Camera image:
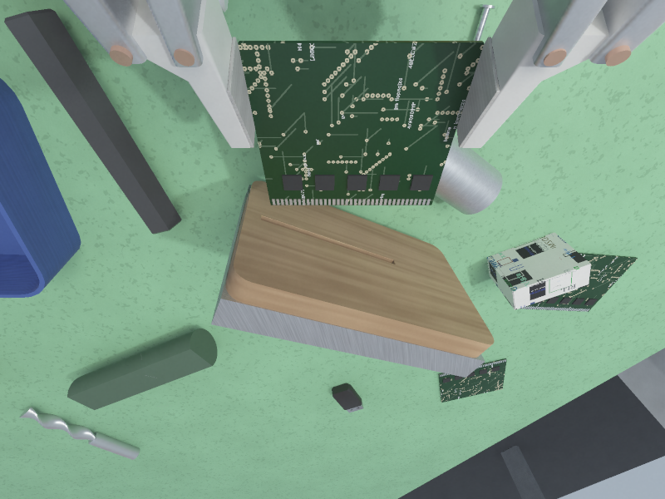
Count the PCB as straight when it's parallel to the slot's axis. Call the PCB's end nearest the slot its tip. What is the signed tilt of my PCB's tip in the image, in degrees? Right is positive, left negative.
19.0°

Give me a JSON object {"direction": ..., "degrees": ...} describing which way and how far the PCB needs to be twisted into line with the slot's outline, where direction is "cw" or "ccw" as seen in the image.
{"direction": "ccw", "degrees": 2.5}

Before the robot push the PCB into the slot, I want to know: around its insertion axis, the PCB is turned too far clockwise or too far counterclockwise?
Too far clockwise

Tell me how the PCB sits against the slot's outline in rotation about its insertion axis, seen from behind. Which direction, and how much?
Clockwise, 2.5 degrees

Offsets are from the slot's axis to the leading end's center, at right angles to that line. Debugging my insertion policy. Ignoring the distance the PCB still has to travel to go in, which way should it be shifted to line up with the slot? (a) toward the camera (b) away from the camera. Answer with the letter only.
b

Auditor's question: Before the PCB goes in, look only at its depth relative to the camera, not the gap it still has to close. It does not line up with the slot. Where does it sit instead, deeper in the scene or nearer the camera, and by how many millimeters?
Nearer the camera, 5.1 mm

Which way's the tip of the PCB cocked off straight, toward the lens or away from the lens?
Away

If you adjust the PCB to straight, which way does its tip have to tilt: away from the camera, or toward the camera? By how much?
Toward the camera, 23.4 degrees

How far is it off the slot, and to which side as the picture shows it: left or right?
1.4 mm to the left

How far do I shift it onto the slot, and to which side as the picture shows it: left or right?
1.4 mm to the right
